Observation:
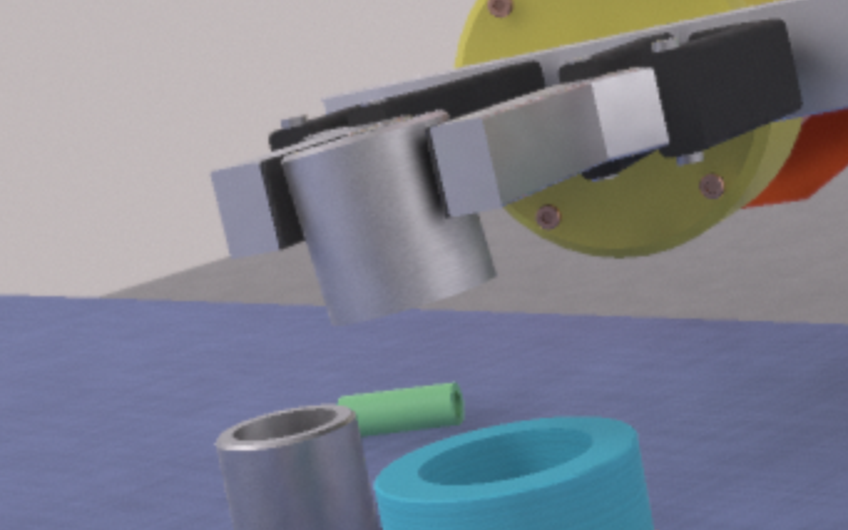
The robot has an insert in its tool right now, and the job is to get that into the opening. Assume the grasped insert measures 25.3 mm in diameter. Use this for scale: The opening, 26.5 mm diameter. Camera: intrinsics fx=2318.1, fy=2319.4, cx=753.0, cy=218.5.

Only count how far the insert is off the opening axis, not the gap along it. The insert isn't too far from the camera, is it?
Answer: Yes, it is.

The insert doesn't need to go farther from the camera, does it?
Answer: No, it doesn't.

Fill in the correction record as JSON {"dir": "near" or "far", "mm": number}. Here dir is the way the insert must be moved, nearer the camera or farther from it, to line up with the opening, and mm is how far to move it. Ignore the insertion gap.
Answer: {"dir": "near", "mm": 4.8}

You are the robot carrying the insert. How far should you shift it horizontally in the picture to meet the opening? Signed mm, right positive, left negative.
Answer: +8.9 mm

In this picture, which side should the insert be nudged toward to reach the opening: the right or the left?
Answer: It should be nudged toward the right.

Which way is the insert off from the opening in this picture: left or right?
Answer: left

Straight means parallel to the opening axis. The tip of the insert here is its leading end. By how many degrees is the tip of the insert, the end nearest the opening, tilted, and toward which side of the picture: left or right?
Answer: 6° to the right

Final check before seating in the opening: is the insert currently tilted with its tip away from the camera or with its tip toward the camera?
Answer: It is tilted with its tip 6° toward the camera.
